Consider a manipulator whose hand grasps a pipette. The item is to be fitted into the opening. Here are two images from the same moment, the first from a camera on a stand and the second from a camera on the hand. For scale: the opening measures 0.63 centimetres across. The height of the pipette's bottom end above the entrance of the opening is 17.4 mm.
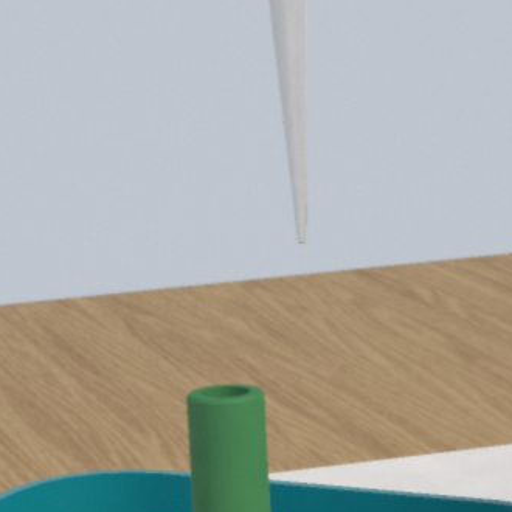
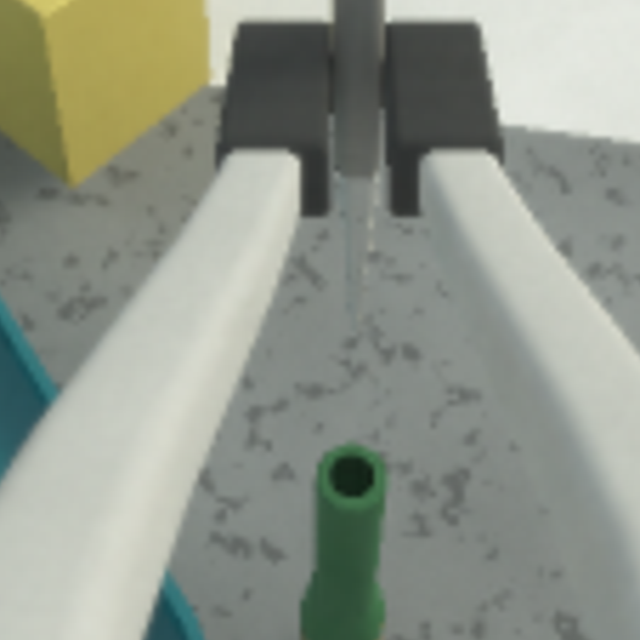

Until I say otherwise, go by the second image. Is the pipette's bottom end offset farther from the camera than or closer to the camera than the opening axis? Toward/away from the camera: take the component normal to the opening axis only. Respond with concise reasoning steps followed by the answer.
The second image: leading end at [355, 330], opening at [351, 475]
The first image: leading end at [302, 242], opening at [225, 392]
Let g be the gap along the axis, d the offset away from the second image's camera, and s the offset to the right in the second image
s ≈ -0.8 mm
In the second image it looks 18.1 mm out along the axis: 0.44 g + 0.9 d = 18.1
In the first image it looks 18.0 mm out along the axis: 0.98 g + 0.08 d - 0.2 s = 18.0
Solving: g = 17.3 mm, d = 11.7 mm
Final answer: farther
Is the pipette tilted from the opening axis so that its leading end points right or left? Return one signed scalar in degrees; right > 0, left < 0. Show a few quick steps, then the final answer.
Leading end at [355, 330]
50 mm back along its center line: [358, 78]
If it were straight, that would be at [371, 78]
The difference has a component of 13.6 px left
At about 9.35 px/mm, that's 13.6 / 9.35 = 1.5 mm
Its top leans asin(1.5 / 50) = 2° that way, so its leading end points right
Final answer: 2
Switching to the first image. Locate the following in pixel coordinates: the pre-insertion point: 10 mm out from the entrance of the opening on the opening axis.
[221, 312]
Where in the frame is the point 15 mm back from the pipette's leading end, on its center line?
[294, 122]
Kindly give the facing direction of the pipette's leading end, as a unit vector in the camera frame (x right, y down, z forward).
[0.07, 0.98, 0.18]
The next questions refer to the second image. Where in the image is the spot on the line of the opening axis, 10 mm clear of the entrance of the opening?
[354, 439]
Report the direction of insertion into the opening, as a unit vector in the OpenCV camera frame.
[-0.03, 0.69, 0.72]
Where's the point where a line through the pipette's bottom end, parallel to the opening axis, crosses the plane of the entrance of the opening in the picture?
[351, 397]
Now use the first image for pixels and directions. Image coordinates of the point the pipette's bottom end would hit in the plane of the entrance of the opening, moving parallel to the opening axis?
[308, 379]
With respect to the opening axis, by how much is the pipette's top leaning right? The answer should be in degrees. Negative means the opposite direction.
-1
